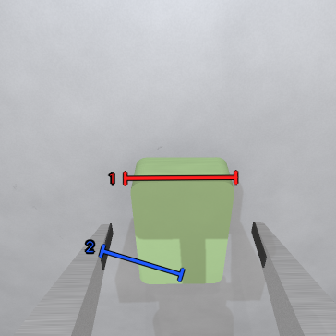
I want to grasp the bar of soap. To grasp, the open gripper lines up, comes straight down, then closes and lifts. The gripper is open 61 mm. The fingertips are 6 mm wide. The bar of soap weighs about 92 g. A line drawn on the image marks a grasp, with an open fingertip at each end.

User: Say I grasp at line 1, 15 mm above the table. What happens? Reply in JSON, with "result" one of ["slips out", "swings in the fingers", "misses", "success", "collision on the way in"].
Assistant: {"result": "success"}
